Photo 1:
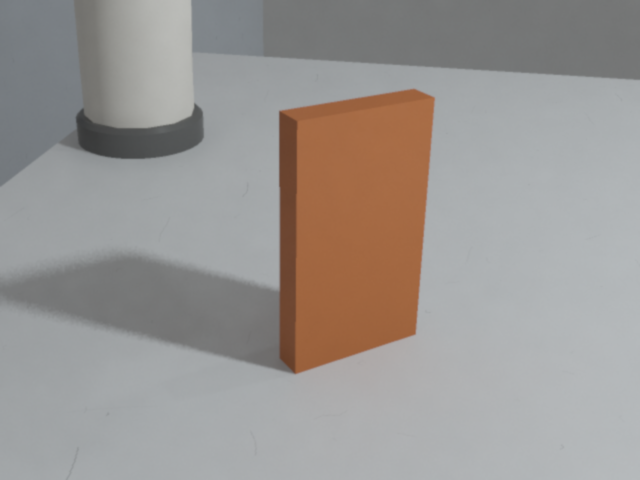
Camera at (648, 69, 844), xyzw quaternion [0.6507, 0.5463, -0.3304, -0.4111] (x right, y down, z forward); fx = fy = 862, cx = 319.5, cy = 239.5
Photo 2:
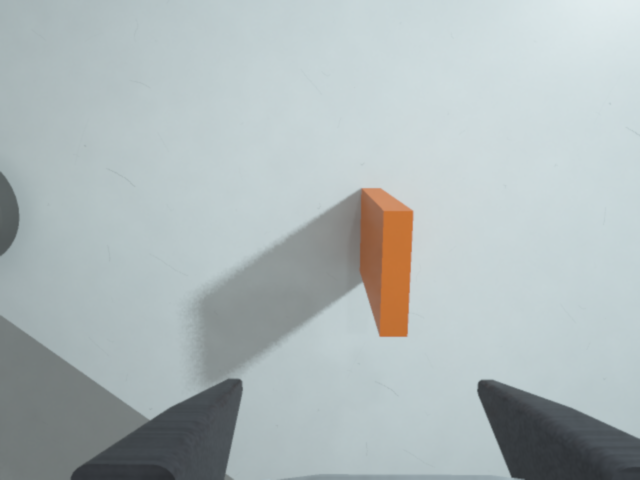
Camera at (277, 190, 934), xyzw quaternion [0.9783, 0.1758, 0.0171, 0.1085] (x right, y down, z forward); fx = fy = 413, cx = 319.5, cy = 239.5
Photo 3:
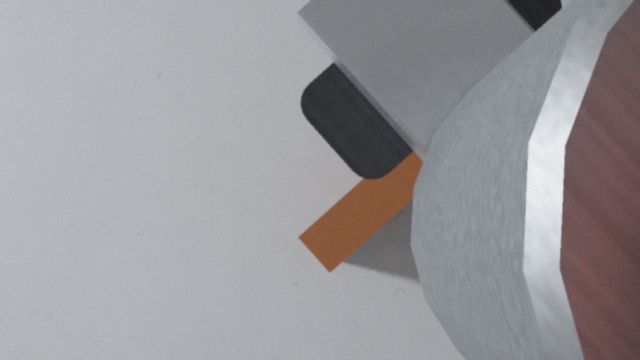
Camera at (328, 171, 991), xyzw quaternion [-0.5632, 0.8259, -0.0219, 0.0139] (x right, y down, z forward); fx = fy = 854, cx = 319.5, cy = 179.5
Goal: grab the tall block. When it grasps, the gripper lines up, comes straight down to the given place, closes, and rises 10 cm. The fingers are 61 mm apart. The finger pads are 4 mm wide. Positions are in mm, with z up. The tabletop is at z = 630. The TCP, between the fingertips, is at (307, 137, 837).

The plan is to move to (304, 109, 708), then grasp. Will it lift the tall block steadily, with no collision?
No.
